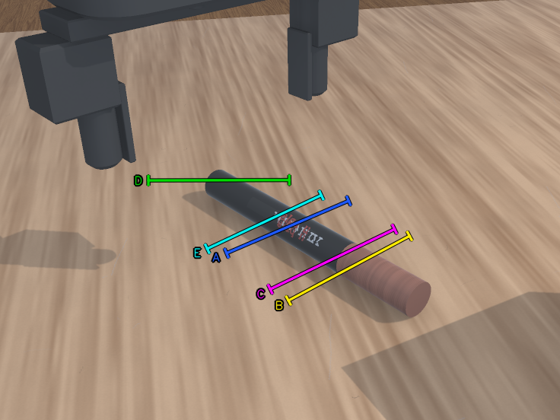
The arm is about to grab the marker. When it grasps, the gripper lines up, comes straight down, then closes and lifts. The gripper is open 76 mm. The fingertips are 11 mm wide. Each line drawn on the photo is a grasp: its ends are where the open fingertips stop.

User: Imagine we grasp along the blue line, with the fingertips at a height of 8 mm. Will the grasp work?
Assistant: Yes
